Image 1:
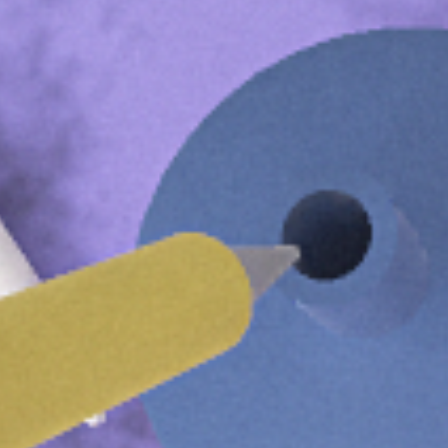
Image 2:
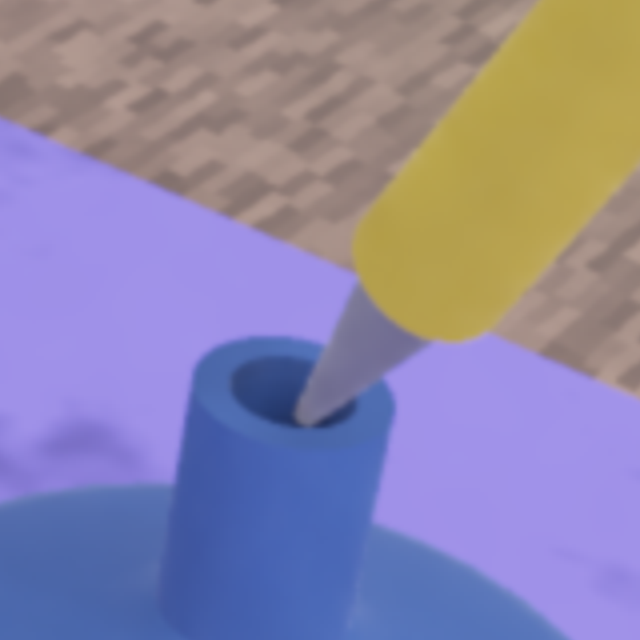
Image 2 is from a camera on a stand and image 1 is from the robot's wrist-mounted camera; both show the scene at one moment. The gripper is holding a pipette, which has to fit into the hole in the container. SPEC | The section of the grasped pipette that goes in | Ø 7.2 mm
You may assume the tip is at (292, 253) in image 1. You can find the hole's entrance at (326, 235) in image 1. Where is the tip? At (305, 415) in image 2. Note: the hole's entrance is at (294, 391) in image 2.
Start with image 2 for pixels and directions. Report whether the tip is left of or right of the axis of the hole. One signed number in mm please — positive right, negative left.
1.0
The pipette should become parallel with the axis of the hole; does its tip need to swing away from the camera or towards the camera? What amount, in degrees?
Towards, 20 deg
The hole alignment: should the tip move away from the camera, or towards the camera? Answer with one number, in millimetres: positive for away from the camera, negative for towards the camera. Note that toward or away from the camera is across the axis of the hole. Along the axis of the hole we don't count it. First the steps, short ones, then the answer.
Image 2: tip at (305, 415), hole at (294, 391)
Image 1: tip at (292, 253), hole at (326, 235)
Let g be the gap along the axis, d the offset away from image 2's camera, and s the offset to the right in image 2
s ≈ 1.0 mm
In image 2 it looks -1.3 mm out along the axis: 0.85 g + 0.53 d = -1.3
In image 1 it looks -3.3 mm across the axis (right is positive): 0.85 d - 0.53 s = -3.3
Solving: g = 0.5 mm, d = -3.3 mm
=> 3.3
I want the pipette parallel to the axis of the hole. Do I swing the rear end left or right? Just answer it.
Left
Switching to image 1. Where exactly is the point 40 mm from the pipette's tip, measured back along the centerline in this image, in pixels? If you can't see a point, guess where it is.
(25, 368)
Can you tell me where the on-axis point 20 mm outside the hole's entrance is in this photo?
(266, 174)
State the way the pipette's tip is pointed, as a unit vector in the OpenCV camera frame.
[0.42, -0.33, 0.84]
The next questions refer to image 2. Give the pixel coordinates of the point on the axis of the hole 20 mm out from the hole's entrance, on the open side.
(346, 115)
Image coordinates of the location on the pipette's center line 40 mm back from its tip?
(625, 41)
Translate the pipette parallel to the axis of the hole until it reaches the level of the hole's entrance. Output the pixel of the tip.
(304, 422)
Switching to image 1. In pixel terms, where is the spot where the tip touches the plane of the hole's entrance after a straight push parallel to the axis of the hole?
(294, 254)
